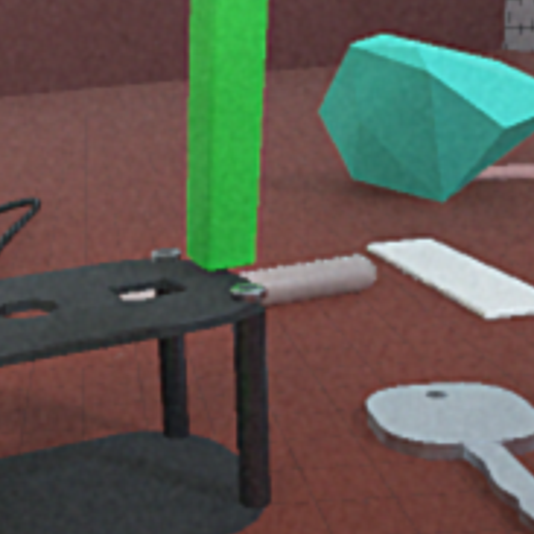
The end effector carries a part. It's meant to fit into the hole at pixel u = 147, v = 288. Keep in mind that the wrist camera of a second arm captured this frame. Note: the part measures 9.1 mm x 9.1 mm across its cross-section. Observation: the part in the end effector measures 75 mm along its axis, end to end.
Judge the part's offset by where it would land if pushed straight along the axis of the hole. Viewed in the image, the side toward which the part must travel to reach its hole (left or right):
Left

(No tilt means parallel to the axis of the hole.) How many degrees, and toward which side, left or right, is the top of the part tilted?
4 degrees, right

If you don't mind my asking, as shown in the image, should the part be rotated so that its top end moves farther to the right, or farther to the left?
Its top end should move 4° farther to the left.

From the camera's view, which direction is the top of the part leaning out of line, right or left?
Right

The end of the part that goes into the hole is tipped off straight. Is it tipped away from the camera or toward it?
away

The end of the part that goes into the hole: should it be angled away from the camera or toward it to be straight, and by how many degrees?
Toward the camera, 8°

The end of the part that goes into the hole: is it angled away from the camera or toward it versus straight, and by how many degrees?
Away from the camera, 8°

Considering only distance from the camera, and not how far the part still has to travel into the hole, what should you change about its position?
Move it closer to the camera
